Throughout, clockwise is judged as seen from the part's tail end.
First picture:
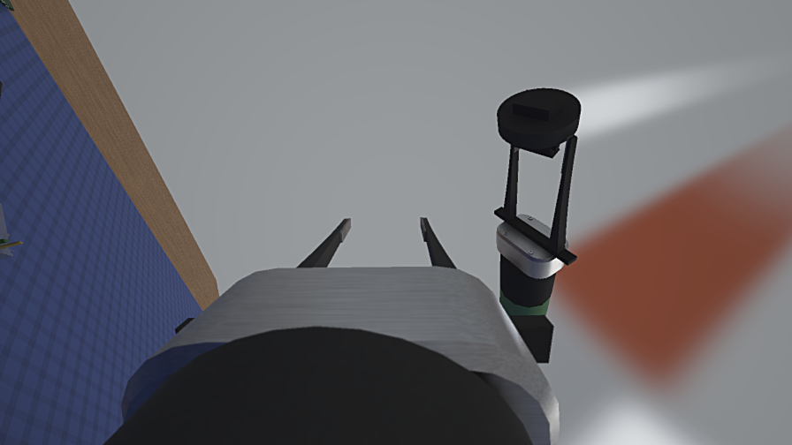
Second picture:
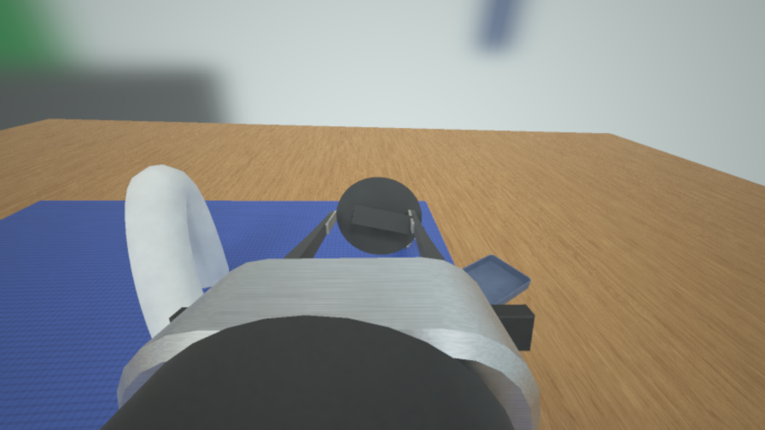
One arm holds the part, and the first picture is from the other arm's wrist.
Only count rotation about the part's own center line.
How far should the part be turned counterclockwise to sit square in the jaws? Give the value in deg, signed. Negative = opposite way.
13
